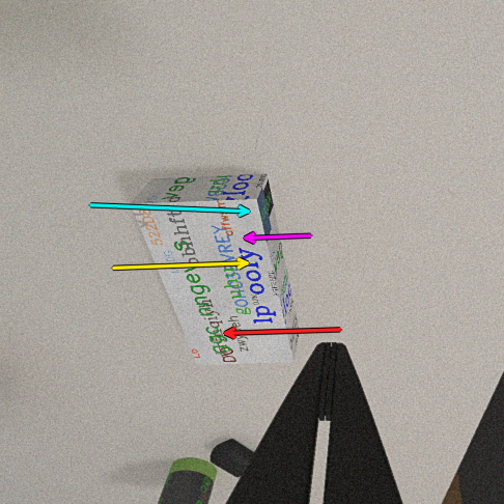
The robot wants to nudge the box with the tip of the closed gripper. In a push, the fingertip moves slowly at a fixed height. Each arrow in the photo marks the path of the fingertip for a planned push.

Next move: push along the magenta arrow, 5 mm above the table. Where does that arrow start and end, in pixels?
From (310, 235) to (245, 238)

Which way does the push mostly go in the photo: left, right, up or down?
left

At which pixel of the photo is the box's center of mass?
(229, 278)

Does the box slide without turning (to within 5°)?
No
